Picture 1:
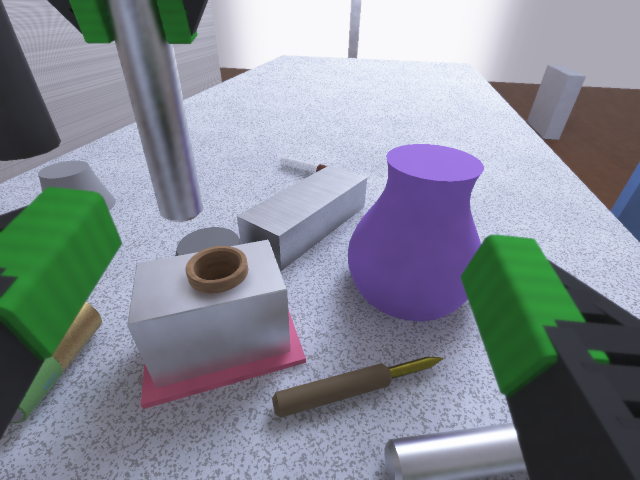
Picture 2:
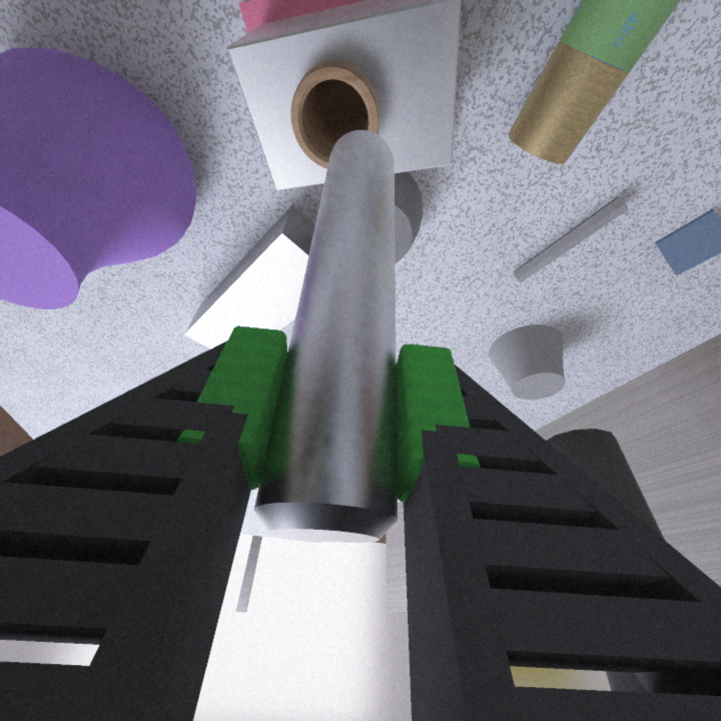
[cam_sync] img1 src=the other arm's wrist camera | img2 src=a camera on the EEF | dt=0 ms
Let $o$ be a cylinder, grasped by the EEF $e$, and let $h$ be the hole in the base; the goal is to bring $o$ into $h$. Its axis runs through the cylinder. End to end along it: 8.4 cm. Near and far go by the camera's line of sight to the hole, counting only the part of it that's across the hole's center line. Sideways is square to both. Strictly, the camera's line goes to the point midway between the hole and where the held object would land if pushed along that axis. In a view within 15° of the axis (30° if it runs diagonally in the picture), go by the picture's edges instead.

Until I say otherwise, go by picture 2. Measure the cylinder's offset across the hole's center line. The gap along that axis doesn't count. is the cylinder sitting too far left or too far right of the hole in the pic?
too far right
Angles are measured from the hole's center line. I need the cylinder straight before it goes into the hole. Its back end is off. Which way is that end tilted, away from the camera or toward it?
Away from the camera.
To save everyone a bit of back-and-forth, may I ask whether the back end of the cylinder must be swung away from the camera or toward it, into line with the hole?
Toward
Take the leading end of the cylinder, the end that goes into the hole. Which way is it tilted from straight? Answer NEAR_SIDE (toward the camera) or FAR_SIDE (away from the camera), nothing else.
NEAR_SIDE
